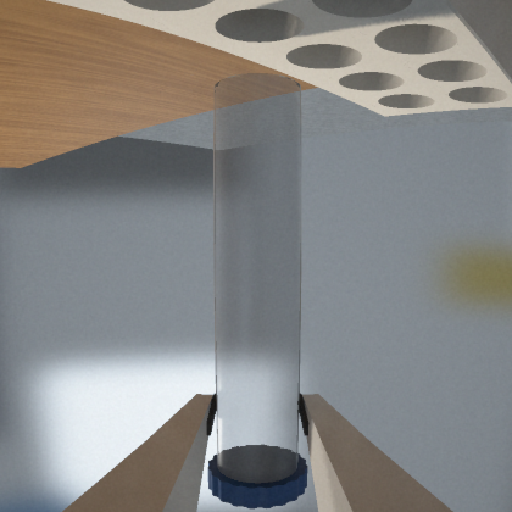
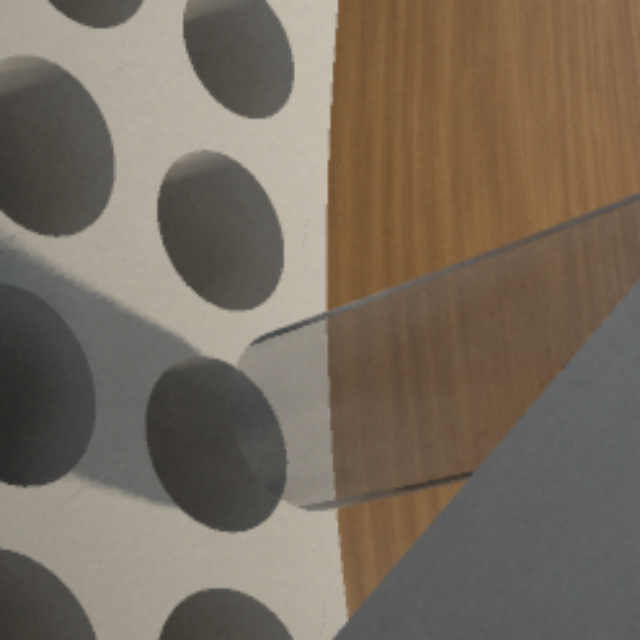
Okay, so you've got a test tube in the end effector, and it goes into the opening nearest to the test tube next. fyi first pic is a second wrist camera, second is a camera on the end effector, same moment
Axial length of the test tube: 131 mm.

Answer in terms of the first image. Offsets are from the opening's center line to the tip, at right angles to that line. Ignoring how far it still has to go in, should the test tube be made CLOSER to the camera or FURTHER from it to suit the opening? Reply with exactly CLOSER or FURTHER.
CLOSER
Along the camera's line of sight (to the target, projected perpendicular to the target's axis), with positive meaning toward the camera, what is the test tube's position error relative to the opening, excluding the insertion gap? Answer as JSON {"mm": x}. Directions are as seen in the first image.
{"mm": -1.5}
